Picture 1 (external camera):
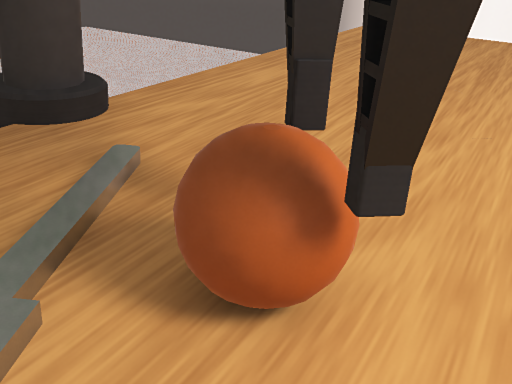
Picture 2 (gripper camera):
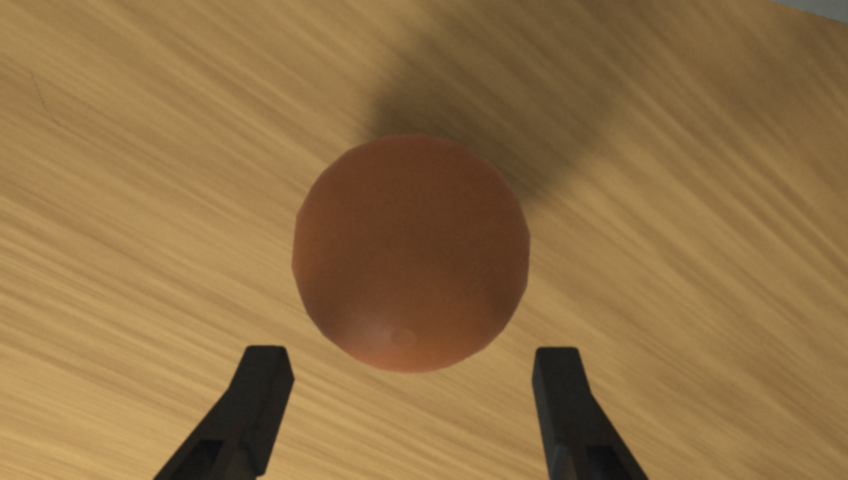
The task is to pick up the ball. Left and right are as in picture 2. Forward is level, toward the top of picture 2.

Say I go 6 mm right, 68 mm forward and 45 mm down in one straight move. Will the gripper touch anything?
Yes
